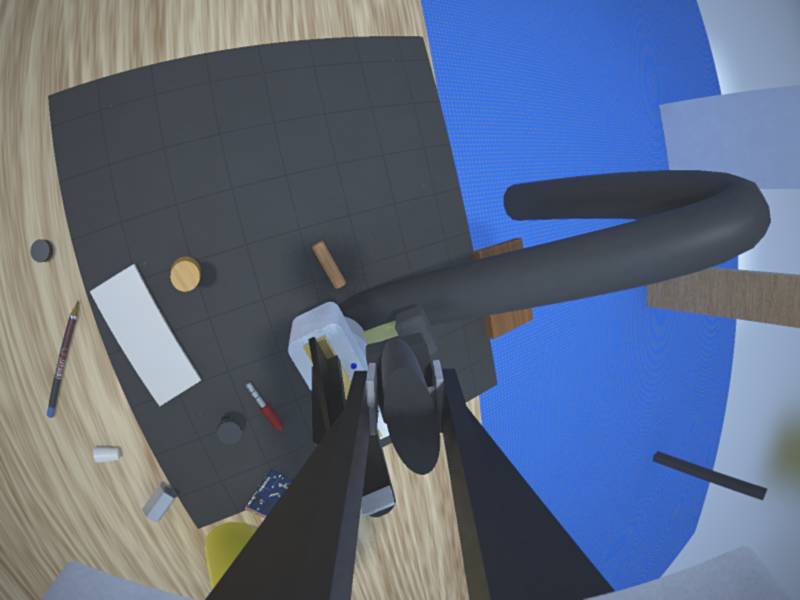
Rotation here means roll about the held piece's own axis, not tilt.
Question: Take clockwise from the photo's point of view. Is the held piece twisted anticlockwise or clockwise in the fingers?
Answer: Anticlockwise

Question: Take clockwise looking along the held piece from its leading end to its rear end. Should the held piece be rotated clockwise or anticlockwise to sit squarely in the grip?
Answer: Anticlockwise

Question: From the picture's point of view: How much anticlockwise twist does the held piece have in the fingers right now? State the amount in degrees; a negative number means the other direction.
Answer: +10
